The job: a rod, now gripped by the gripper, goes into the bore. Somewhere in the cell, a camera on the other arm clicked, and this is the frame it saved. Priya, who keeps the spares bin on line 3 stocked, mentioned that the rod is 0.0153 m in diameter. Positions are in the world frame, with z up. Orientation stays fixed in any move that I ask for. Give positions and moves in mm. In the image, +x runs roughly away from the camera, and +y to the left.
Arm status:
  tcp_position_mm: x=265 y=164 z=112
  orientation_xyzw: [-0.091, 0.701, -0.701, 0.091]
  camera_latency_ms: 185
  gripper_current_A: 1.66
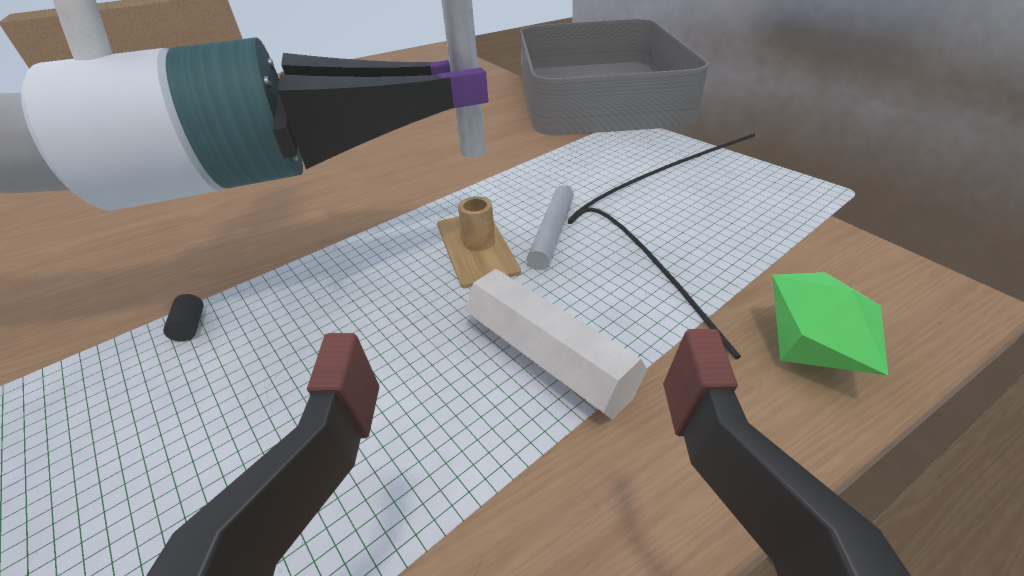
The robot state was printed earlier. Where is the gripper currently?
x=265 y=164 z=112
